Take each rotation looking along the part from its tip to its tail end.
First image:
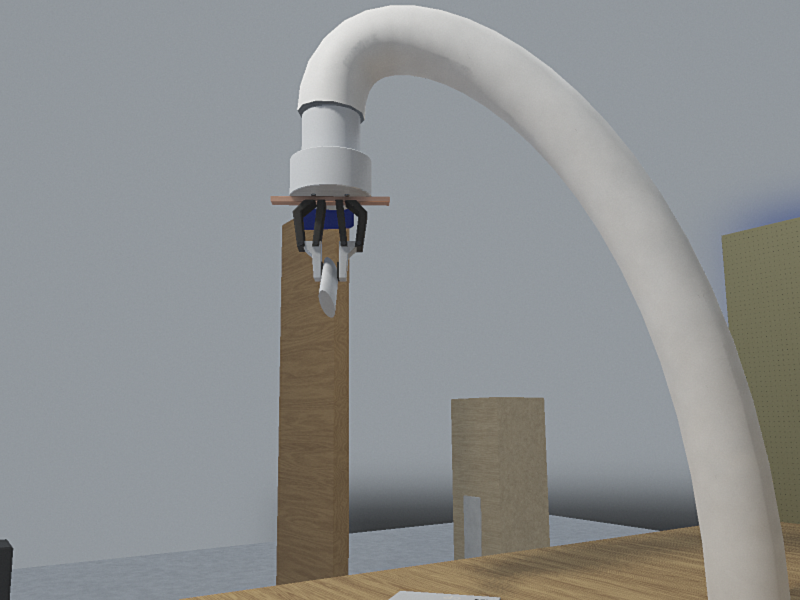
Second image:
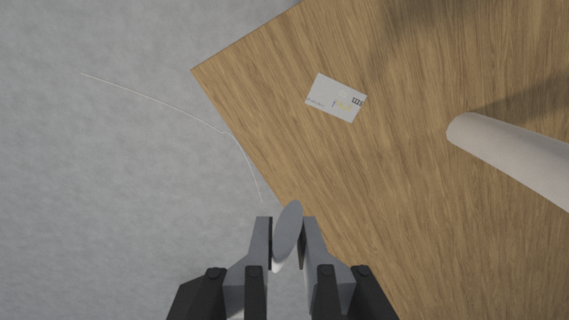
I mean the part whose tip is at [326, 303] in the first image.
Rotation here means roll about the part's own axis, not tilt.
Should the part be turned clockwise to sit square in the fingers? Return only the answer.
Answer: yes
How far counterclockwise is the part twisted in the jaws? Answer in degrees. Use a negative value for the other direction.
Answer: +20
